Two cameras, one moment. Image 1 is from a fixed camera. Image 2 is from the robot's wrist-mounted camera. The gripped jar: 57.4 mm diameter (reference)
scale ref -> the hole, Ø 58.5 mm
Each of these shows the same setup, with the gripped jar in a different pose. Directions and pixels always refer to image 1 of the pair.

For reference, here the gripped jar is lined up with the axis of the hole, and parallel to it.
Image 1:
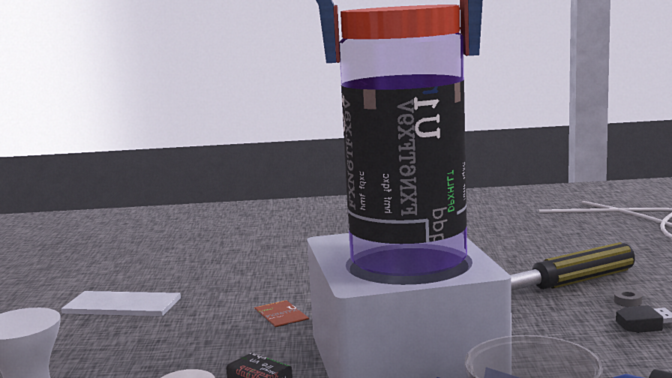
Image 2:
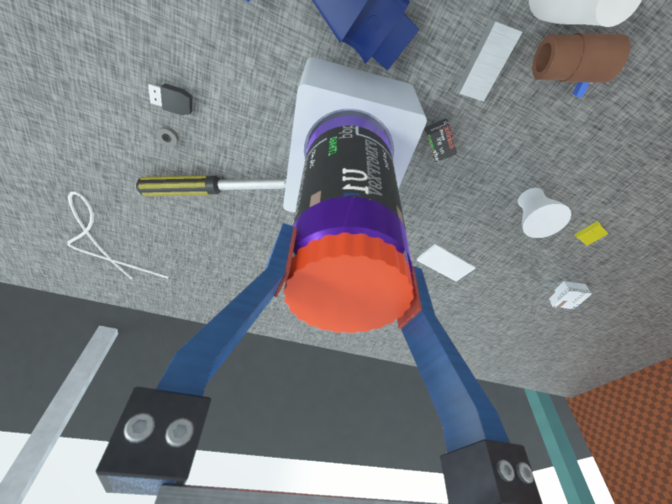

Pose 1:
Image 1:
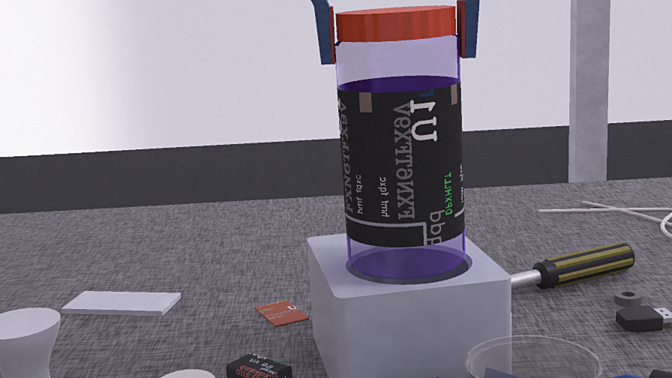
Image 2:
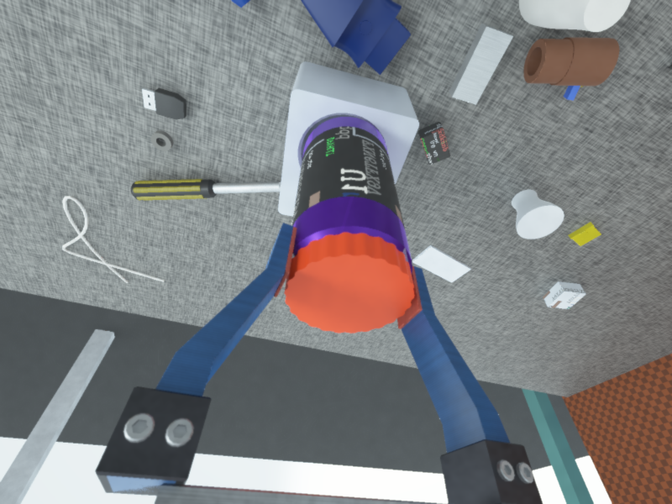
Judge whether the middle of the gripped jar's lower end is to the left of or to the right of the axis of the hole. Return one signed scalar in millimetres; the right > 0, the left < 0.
-1
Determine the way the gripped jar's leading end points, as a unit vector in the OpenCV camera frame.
[0.06, 0.97, 0.25]

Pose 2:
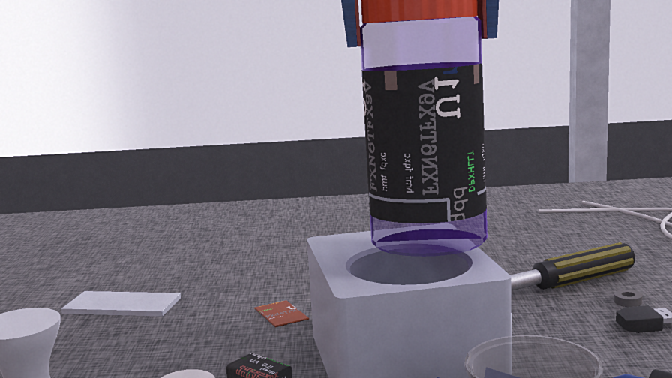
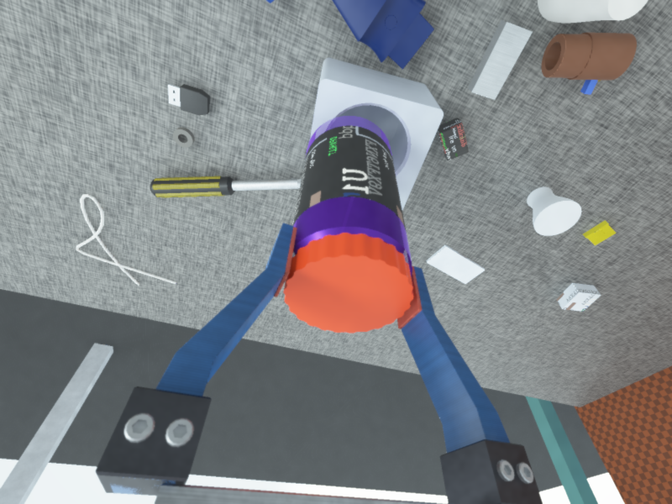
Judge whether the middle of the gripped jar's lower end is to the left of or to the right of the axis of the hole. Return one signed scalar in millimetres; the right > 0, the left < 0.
10
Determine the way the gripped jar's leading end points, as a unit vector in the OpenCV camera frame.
[0.06, 0.98, 0.19]

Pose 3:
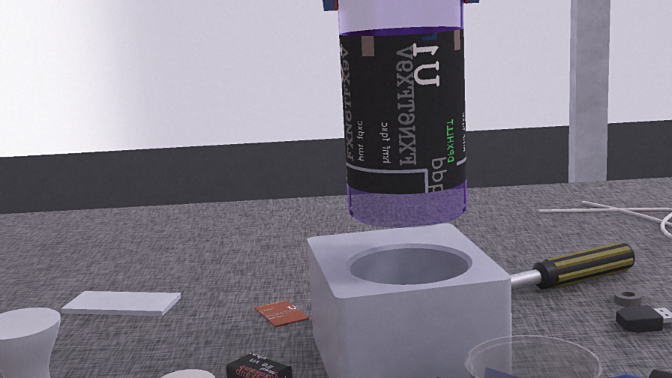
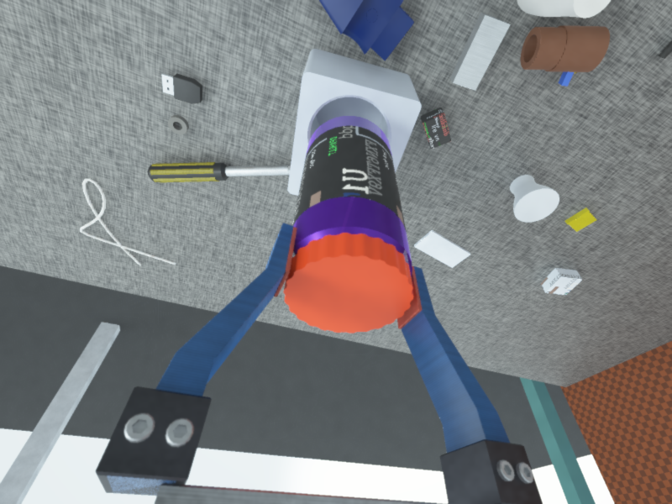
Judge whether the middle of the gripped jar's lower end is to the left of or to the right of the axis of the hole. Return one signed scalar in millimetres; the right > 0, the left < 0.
0
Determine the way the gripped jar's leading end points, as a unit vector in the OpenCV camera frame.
[0.05, 0.97, 0.24]
